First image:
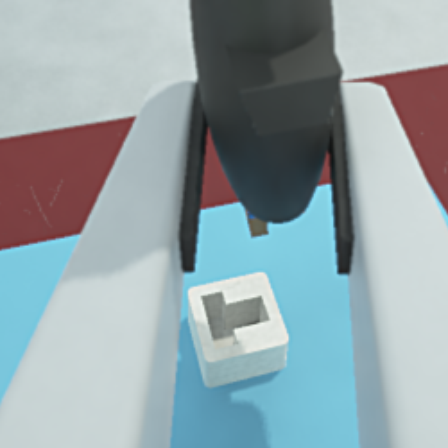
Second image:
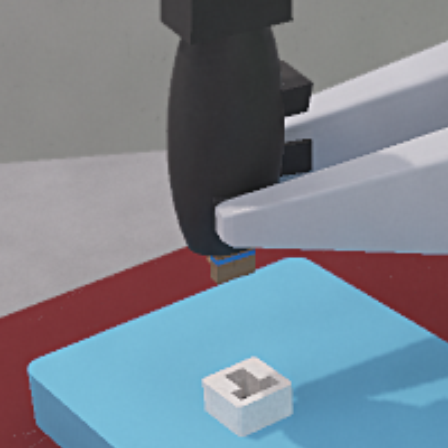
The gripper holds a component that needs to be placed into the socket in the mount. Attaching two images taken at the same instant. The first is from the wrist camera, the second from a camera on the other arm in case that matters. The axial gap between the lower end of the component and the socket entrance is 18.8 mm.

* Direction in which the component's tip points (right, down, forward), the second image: [-0.01, 0.85, 0.53]
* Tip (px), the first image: [274, 209]
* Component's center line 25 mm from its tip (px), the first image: [262, 40]
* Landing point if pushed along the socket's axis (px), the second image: [233, 371]
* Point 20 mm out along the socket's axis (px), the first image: [242, 207]

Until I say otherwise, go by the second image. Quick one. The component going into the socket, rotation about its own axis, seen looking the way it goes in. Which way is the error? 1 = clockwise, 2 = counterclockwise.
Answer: 1
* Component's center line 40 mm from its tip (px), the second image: [226, 32]

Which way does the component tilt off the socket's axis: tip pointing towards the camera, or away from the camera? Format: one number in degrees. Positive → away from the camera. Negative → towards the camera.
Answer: 5

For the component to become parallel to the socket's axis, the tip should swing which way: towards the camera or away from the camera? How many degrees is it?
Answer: Towards, 5°

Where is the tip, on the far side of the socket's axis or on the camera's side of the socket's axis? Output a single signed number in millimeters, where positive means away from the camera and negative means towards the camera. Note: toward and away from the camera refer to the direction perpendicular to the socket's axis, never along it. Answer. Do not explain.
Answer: 3

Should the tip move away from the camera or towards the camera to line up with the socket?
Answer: Towards
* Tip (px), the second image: [225, 268]
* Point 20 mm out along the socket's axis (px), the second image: [238, 270]

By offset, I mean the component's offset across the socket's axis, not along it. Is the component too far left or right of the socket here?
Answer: left

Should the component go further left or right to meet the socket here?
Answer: right

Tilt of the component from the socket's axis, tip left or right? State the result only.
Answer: Left

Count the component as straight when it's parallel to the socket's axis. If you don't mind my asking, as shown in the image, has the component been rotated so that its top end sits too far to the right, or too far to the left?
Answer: Its top end sits 4° too far to the right.
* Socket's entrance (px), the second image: [246, 381]
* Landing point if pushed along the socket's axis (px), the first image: [265, 308]
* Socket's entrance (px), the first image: [237, 314]

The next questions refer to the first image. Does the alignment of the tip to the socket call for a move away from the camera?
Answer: No

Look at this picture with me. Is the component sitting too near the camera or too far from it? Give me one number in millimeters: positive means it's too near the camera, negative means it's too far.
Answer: -1 mm
